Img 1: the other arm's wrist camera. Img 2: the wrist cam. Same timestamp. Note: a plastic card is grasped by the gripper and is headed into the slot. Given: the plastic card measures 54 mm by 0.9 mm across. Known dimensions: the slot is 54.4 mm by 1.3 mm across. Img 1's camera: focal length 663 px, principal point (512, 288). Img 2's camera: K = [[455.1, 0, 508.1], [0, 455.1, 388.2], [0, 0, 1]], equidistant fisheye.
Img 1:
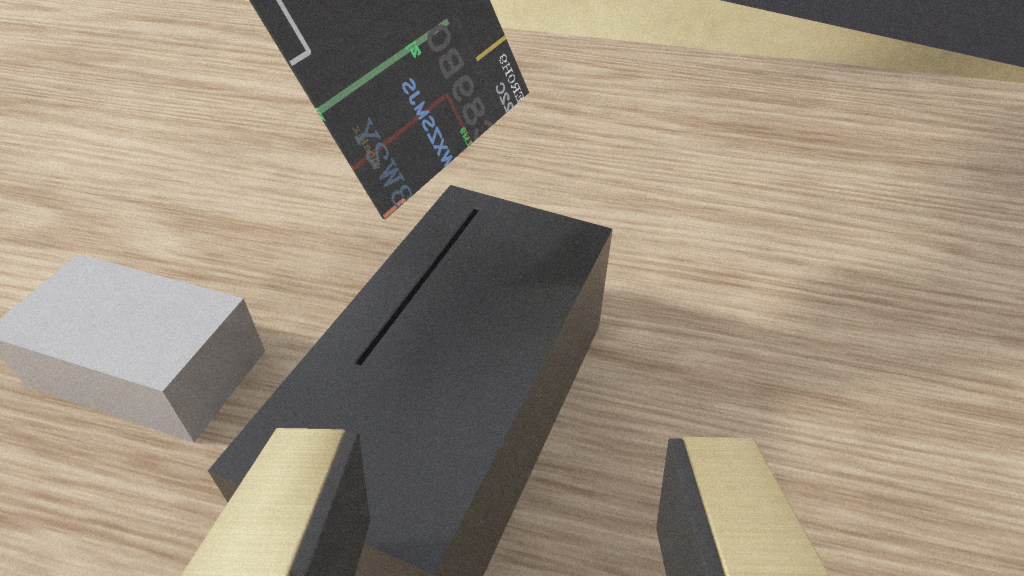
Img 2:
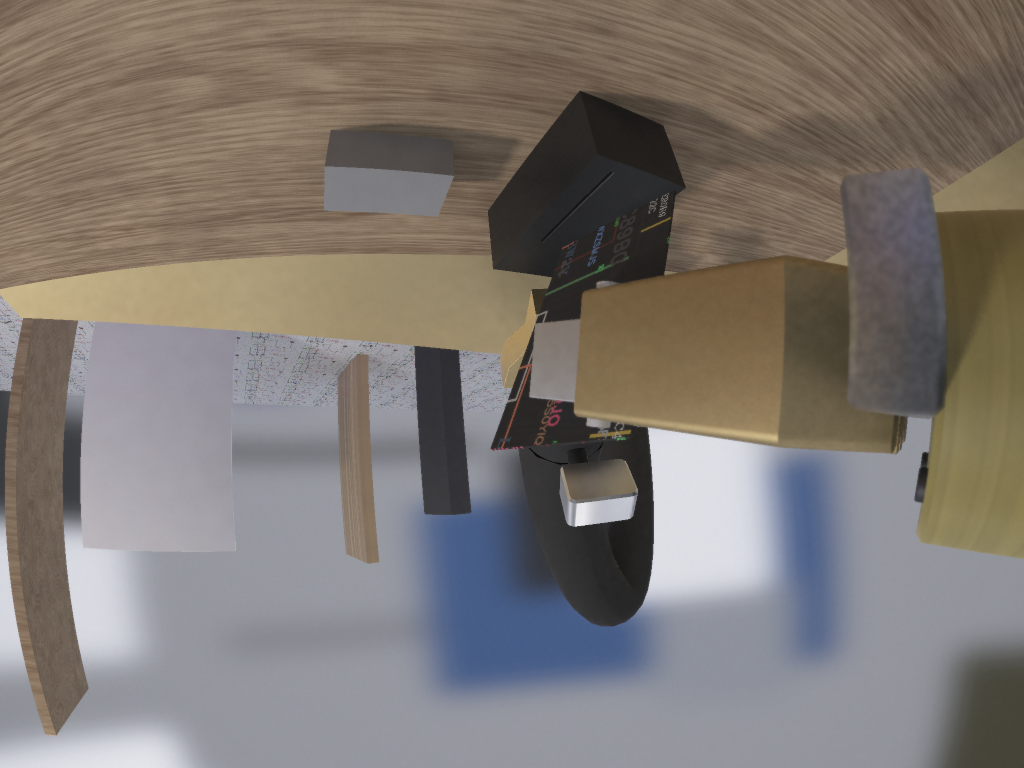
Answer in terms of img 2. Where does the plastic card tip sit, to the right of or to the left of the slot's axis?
Right
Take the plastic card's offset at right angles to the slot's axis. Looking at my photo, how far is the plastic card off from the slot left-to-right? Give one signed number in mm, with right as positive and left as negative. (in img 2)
+14.5 mm
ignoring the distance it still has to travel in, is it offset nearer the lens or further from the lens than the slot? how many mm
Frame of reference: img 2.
nearer the lens, 17.5 mm
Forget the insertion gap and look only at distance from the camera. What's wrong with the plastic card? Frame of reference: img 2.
Too close to the camera.
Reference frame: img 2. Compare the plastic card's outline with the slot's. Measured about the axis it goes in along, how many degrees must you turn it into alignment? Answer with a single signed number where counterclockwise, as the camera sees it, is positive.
+12 degrees
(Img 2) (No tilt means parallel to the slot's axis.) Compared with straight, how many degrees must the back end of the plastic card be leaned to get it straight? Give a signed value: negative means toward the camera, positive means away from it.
+18°
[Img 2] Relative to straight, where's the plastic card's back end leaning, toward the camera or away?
It's leaning toward the camera.
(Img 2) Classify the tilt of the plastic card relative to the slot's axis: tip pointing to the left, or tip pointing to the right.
Right
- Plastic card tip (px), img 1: (463, 150)
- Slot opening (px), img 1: (424, 276)
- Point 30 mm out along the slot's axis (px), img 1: (410, 165)
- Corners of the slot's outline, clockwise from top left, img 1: (472, 210), (477, 211), (363, 361), (357, 358)
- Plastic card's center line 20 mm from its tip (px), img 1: (421, 68)
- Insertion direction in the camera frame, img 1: [0.00, 0.71, 0.71]
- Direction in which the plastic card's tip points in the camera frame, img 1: [0.40, 0.77, 0.50]
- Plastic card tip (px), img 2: (614, 221)
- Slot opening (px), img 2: (573, 210)
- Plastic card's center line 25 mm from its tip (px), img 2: (600, 271)
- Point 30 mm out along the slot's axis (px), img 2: (585, 273)
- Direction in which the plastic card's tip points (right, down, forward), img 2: [0.31, -0.86, 0.40]
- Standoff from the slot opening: 19.6 mm
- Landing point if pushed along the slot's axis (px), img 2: (604, 178)
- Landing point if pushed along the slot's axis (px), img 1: (467, 218)
